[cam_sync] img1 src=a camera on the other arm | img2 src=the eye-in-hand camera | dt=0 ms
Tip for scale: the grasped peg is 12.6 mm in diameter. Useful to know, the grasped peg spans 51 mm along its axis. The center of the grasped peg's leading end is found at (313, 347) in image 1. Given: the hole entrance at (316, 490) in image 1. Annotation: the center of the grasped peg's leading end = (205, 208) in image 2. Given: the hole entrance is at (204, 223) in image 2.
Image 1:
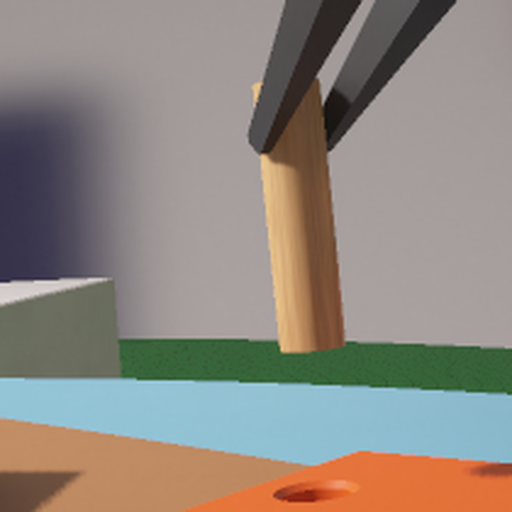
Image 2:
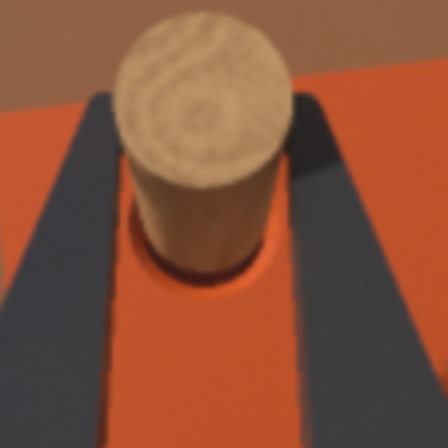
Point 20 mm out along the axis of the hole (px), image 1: (306, 391)
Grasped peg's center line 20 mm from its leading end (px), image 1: (302, 244)
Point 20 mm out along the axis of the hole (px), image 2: (204, 192)
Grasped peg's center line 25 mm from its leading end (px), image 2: (204, 164)
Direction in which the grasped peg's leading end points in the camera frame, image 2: [0.00, 0.20, 0.98]
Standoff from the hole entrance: 29 mm
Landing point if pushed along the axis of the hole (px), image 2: (205, 249)
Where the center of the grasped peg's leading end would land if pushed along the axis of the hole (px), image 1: (327, 492)

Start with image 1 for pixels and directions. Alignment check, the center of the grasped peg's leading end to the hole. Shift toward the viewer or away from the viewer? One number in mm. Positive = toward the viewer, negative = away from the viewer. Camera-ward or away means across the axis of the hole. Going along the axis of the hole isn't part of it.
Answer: -2

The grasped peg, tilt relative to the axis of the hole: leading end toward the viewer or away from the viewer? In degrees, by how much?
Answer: 1° away
